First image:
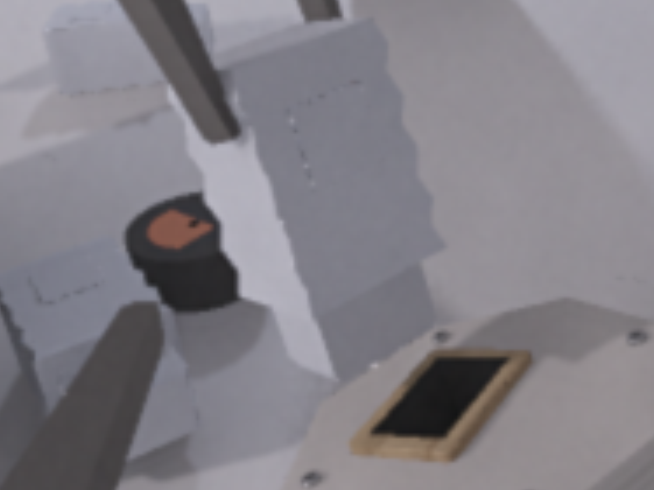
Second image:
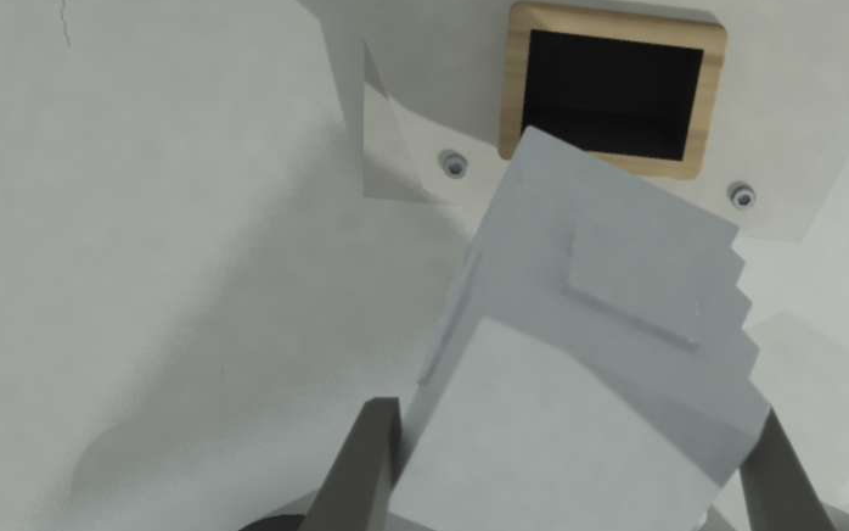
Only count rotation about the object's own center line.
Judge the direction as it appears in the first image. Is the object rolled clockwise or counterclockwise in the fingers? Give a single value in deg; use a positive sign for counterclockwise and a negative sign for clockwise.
-25.4
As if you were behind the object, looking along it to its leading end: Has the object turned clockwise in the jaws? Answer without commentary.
Yes
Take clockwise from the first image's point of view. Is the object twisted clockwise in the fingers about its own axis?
Yes
